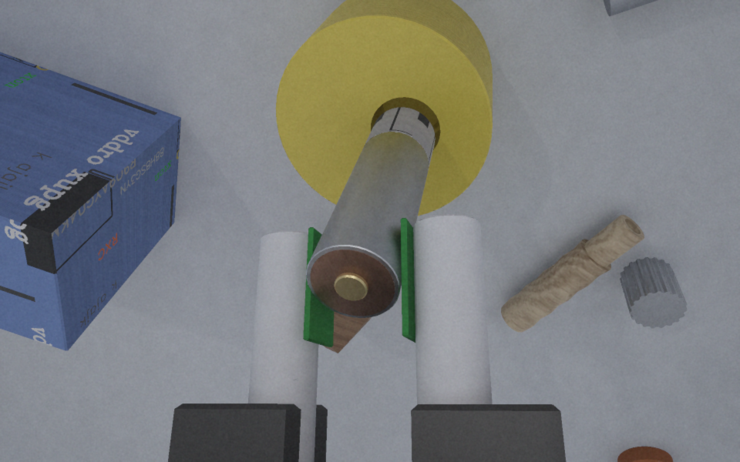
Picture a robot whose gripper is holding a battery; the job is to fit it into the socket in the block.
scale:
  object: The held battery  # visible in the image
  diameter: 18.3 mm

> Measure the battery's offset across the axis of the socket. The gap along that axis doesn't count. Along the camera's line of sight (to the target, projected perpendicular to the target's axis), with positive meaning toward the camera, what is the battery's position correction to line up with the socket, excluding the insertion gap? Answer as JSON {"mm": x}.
{"mm": 2}

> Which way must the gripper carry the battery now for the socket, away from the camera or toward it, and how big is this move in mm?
Toward the camera, 2 mm.
